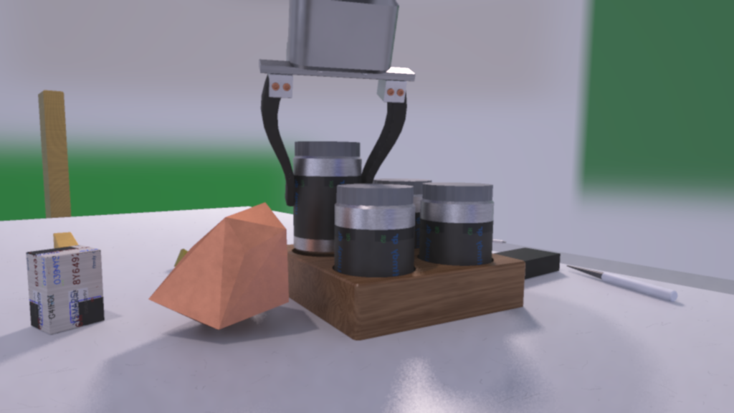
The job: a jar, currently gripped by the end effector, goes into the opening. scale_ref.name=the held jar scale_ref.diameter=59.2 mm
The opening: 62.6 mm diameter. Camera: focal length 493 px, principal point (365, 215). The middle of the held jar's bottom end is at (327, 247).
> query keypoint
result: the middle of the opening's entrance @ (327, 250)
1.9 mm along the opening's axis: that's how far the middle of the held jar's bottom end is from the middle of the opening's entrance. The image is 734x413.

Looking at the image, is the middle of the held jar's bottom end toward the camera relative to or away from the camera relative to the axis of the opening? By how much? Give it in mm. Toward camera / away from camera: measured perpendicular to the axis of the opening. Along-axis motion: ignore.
Unclear from this view: somewhere between 4.0 mm toward and 15.0 mm away. I'd look again from closer, or from another side.
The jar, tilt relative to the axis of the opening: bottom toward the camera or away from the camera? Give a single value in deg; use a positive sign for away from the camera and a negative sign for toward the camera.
0
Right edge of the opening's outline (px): (362, 249)
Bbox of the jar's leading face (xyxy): [295, 242, 358, 253]
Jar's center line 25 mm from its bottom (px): (327, 219)
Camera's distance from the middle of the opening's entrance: 43.8 cm
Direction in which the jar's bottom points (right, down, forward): [-0.01, 0.99, 0.12]
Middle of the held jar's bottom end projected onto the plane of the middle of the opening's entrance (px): (327, 250)
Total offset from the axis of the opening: 0.1 mm
